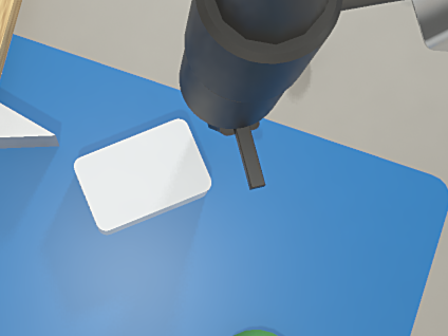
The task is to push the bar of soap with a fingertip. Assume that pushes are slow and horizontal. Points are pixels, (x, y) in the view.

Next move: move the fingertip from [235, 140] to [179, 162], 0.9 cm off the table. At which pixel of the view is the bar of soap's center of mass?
[142, 177]

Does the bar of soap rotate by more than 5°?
No
